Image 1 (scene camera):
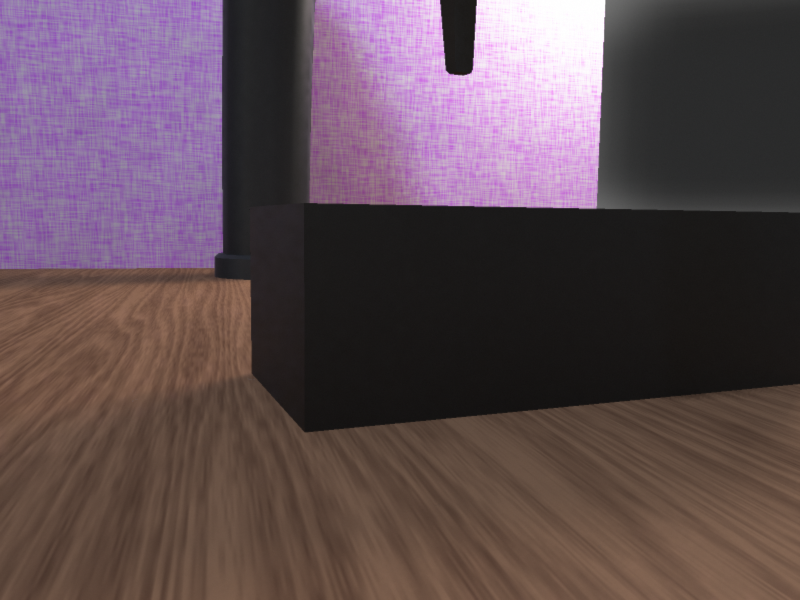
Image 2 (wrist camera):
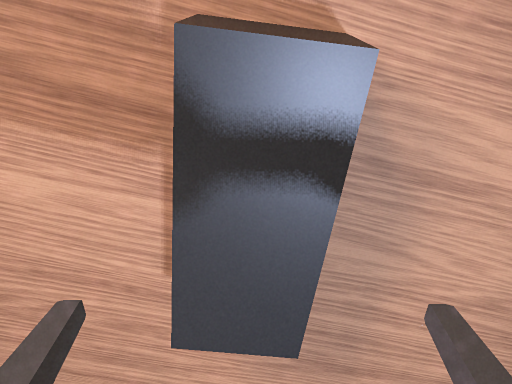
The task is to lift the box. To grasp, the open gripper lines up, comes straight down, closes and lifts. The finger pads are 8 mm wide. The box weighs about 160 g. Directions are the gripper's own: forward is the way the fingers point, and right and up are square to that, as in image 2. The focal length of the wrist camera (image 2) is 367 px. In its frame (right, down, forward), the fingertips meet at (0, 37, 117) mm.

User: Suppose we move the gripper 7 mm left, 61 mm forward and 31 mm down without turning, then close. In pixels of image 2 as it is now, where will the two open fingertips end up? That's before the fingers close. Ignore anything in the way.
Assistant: (133, 260) and (349, 262)

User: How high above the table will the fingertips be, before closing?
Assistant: 45 mm

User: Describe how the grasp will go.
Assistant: It's held firmly, and lifts cleanly.

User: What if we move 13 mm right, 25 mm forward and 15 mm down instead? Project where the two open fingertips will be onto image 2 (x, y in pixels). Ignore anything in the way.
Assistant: (149, 287) and (424, 290)

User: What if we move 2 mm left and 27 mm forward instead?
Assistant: (107, 253) and (391, 256)

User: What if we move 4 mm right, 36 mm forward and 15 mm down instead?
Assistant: (137, 269) and (394, 272)
